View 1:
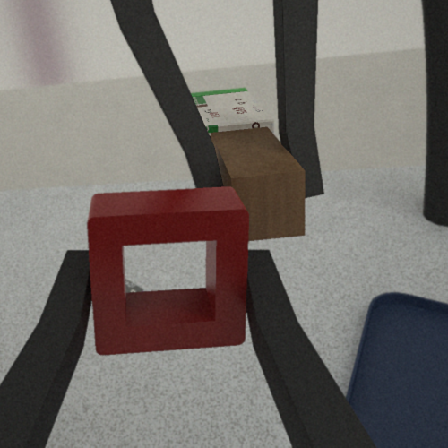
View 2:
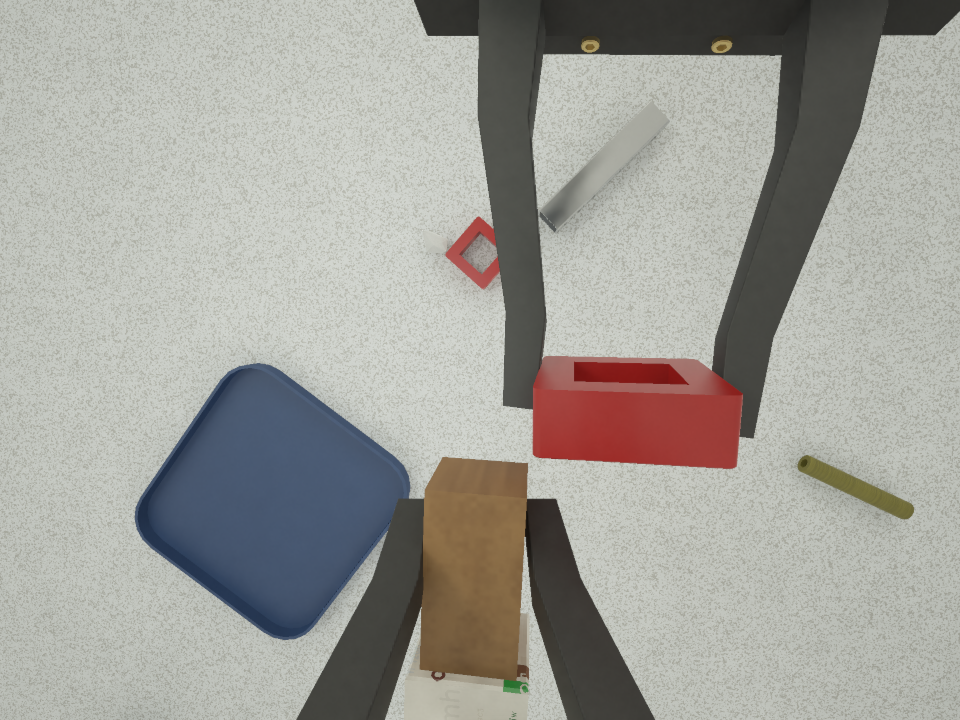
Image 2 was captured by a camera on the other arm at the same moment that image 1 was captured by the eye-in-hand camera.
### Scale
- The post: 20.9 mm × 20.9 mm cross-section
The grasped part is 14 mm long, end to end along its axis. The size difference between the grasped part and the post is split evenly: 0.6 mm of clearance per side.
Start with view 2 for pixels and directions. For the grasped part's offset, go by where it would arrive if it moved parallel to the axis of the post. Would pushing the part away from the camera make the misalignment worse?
Yes
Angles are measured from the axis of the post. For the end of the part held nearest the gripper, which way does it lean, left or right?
left
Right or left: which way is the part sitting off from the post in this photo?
right
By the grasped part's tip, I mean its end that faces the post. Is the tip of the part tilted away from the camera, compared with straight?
Yes
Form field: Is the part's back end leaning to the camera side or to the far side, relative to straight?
The back end leans 3° to the camera side.
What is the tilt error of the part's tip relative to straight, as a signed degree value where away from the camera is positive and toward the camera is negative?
+3°
